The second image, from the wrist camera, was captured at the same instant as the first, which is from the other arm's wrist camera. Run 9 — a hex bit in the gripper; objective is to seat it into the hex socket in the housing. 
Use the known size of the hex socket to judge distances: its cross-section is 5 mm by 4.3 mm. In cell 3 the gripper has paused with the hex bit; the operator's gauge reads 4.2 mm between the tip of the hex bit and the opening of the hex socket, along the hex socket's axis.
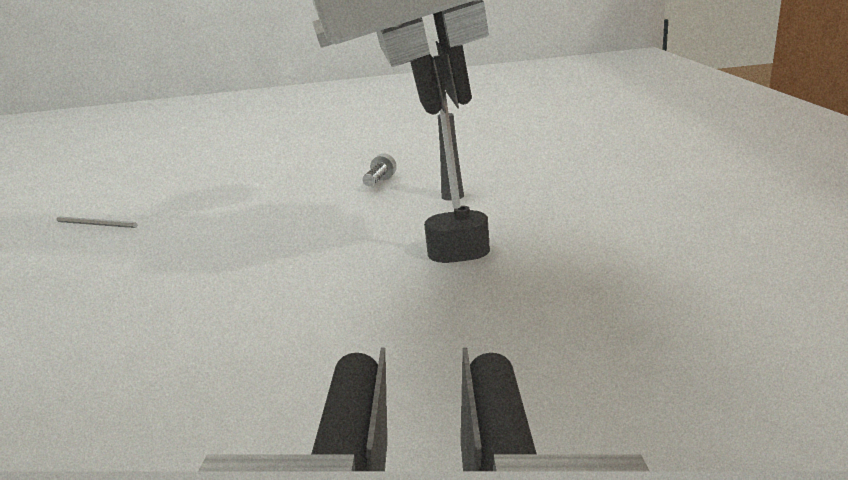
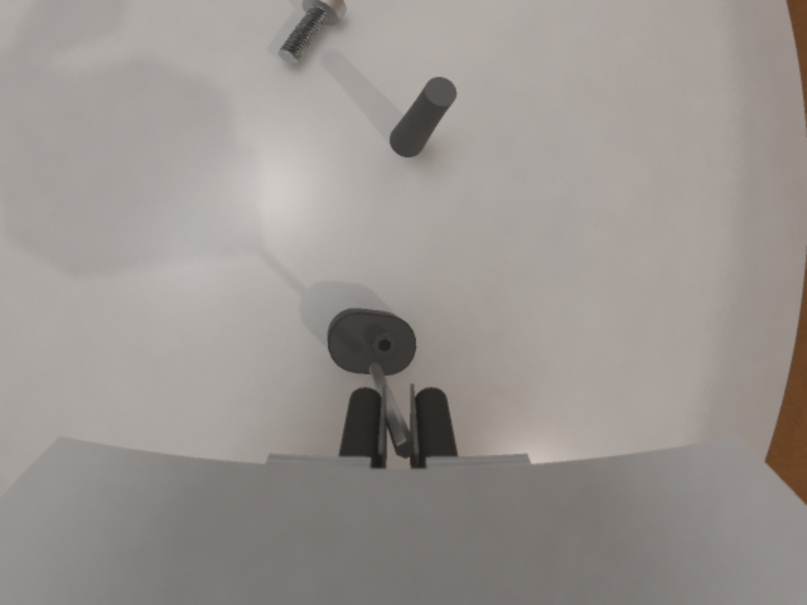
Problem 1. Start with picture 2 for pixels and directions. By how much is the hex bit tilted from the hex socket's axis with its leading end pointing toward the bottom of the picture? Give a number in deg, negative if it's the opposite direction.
0

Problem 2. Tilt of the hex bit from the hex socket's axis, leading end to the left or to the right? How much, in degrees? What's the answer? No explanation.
Right, 2 degrees

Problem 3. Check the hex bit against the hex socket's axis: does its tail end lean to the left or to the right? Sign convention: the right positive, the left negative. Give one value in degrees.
-2

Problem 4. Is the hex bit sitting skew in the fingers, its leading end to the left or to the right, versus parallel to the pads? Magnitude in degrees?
Left, 7 degrees

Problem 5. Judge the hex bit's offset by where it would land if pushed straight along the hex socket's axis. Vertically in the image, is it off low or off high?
Low

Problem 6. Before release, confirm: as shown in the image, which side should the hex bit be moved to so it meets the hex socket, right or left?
Right

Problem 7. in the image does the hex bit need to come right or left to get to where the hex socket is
right

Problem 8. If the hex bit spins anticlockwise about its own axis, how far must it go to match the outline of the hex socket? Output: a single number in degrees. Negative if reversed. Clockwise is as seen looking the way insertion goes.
-7
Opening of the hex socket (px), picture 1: (461, 208)
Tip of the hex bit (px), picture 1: (456, 207)
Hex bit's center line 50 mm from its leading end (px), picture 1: (444, 112)
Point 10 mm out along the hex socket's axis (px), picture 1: (460, 191)
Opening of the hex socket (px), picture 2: (384, 345)
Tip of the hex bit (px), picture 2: (374, 367)
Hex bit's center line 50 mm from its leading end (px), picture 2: (390, 408)
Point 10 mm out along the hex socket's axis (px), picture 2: (388, 349)
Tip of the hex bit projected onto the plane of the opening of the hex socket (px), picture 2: (373, 365)
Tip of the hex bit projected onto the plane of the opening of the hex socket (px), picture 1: (457, 214)
